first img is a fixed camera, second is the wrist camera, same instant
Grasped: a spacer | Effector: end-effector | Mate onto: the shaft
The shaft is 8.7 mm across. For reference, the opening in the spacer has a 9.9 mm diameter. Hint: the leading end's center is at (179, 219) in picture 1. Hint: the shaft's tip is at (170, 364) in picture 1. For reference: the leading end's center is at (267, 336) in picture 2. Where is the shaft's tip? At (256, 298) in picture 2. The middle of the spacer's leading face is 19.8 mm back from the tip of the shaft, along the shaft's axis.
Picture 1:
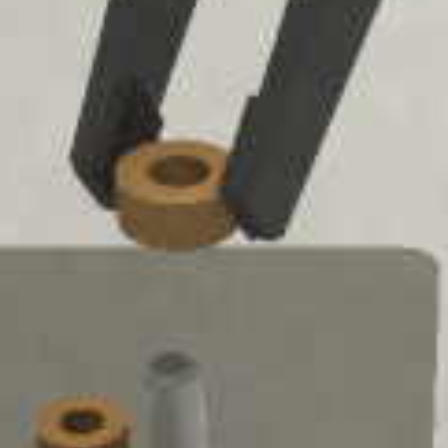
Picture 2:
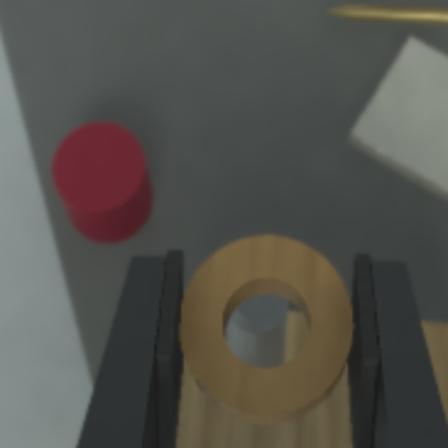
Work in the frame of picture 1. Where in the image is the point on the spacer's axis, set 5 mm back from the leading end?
(179, 191)
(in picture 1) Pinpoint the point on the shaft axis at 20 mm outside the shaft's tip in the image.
(158, 260)
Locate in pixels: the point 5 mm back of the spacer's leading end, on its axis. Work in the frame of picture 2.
(266, 328)
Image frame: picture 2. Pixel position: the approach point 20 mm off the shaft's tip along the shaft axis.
(258, 246)
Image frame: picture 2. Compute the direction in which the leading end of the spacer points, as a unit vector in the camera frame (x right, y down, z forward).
[0.01, 0.47, 0.88]
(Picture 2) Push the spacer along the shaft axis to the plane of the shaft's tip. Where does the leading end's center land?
(265, 381)
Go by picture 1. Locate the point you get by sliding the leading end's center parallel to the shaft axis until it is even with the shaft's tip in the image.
(190, 321)
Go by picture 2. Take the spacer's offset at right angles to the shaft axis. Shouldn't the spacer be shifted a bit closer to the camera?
No
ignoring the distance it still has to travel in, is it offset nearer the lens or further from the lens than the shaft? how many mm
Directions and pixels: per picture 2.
nearer the lens, 10.9 mm
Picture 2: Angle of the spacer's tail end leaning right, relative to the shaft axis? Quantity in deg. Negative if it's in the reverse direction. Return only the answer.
-2
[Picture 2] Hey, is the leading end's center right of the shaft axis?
yes
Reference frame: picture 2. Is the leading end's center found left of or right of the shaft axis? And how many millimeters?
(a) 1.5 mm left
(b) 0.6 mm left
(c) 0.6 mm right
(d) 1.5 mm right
d
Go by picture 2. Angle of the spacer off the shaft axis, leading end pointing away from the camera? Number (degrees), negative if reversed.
+6
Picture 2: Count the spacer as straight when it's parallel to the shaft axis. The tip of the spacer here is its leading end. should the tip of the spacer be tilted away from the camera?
no
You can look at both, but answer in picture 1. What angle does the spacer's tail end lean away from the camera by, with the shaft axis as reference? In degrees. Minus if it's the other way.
+5
